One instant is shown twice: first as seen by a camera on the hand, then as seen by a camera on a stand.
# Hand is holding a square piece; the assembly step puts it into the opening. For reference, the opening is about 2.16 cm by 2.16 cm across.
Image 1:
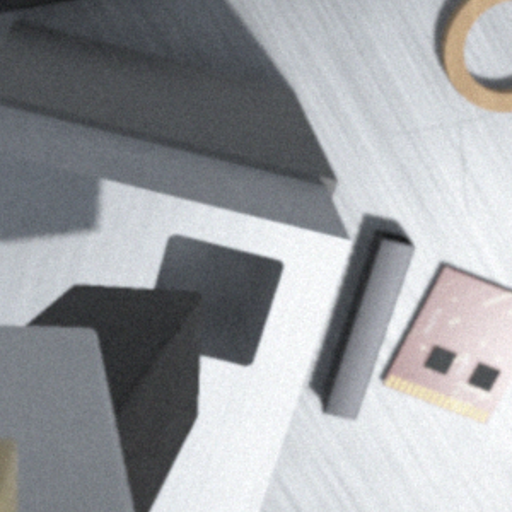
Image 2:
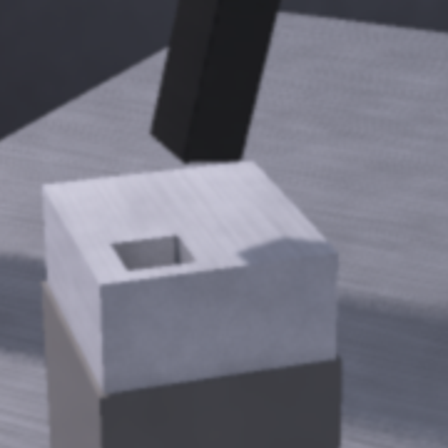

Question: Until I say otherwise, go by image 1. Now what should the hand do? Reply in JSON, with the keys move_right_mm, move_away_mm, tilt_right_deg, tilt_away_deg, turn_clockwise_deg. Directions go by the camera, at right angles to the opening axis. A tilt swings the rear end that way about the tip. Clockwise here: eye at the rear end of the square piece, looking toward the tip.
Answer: {"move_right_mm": 13.1, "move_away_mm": 3.7, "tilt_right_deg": 10, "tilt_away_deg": 8, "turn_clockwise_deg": 14}
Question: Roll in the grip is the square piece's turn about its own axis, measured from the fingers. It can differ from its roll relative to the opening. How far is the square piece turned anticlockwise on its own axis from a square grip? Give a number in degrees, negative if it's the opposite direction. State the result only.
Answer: 2
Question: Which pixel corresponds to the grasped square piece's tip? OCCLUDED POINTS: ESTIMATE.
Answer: x=135, y=351
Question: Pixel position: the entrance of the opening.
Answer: x=211, y=301
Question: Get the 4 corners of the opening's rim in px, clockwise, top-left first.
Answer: x=169, y=232, x=286, y=261, x=251, y=368, x=138, y=340
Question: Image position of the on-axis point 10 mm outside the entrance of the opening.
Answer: x=213, y=321
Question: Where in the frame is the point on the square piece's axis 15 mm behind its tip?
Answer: x=115, y=377
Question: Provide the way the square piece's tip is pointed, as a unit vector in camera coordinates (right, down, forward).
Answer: [0.25, -0.26, 0.94]
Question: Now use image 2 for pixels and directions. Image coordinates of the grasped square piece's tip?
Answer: x=195, y=149
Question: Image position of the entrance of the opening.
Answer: x=153, y=252
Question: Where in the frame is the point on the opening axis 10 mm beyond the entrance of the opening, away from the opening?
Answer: x=152, y=222
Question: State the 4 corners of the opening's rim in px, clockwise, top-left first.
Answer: x=109, y=243, x=177, y=234, x=197, y=262, x=127, y=271
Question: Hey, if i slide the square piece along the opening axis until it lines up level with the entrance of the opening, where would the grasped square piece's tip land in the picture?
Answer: x=196, y=246
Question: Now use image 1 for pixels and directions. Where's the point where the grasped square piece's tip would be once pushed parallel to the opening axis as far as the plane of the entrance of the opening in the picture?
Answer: x=138, y=284
